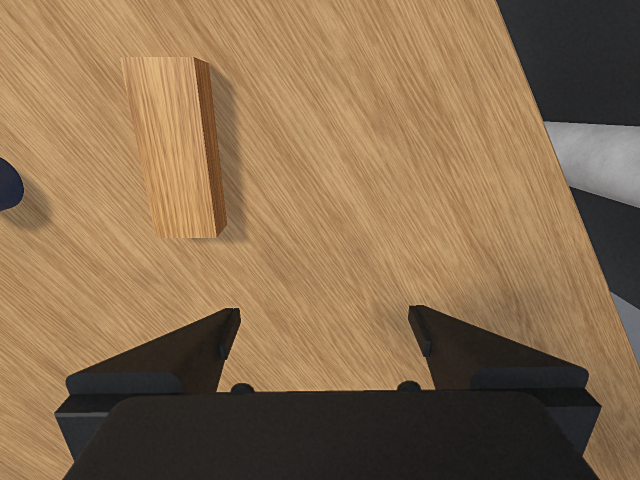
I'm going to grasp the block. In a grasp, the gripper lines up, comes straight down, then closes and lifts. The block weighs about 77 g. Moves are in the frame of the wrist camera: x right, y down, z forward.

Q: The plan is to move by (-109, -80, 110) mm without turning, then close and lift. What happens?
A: A finger hits the block on the way in.

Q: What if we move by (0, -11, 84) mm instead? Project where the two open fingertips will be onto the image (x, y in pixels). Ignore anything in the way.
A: (273, 266) and (371, 264)

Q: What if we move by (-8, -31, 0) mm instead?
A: (218, 227) and (385, 224)

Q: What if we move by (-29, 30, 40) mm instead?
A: (201, 359) and (326, 357)
